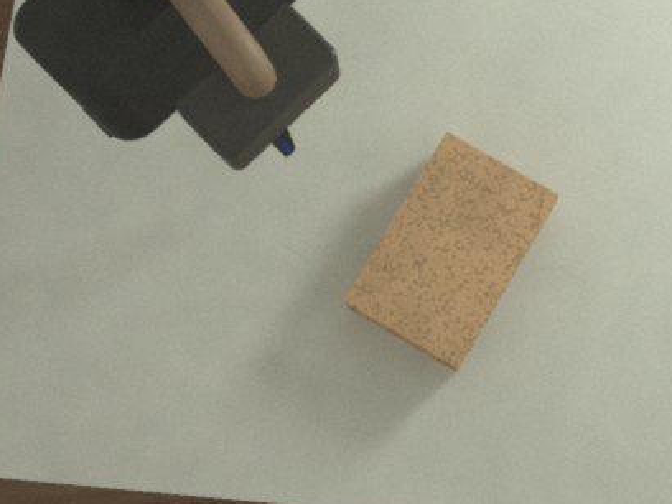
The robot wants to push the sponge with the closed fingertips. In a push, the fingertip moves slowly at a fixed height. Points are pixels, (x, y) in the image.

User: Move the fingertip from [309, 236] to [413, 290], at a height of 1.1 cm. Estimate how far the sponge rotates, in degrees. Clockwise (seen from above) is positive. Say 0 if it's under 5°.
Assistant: -19
